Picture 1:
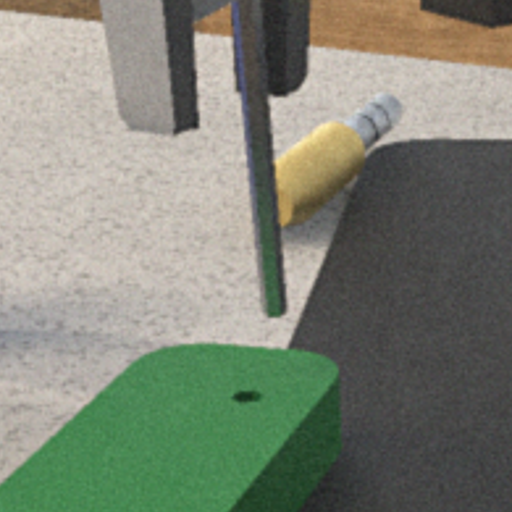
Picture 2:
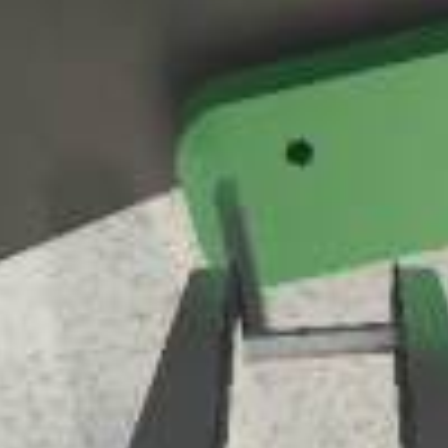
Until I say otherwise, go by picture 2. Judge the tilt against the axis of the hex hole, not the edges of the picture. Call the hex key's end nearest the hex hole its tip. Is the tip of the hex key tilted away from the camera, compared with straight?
Yes
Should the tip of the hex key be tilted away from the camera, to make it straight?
No
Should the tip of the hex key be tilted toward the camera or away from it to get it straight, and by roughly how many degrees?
Toward the camera, 2°
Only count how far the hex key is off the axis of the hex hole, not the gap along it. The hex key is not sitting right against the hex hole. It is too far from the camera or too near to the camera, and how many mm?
Too far from the camera, by 1.6 mm.
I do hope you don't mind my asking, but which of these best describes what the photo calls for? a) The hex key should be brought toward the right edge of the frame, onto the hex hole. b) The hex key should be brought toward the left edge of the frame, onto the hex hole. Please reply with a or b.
a
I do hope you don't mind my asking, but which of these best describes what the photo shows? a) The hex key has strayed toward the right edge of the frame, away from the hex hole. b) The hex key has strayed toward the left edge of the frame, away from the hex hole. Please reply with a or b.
b
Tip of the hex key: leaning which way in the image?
Left
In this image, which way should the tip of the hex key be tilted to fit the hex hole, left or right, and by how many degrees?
Right, 6 degrees
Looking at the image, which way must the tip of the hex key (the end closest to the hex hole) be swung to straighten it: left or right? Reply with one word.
right
